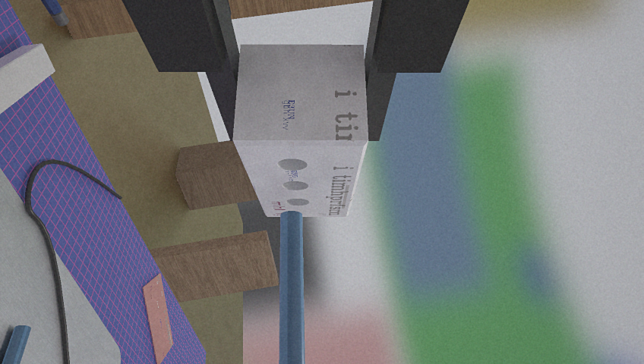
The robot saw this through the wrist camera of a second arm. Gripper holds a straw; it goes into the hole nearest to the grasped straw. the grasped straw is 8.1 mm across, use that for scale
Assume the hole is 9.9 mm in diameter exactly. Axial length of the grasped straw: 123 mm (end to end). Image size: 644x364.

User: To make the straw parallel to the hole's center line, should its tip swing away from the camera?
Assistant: no
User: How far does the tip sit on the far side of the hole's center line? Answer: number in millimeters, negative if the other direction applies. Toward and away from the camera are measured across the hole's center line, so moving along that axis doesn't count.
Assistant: 1.5
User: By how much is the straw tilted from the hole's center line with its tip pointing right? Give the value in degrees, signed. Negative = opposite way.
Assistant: -1
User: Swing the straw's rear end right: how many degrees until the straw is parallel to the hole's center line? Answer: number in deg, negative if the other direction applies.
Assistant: -1
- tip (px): (291, 215)
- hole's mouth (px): (295, 185)
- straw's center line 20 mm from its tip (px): (291, 268)
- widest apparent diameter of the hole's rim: 26 px
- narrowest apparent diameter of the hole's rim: 9 px
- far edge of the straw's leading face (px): (291, 219)
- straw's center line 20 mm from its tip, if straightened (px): (290, 270)
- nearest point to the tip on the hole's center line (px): (294, 214)
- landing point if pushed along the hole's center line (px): (292, 187)
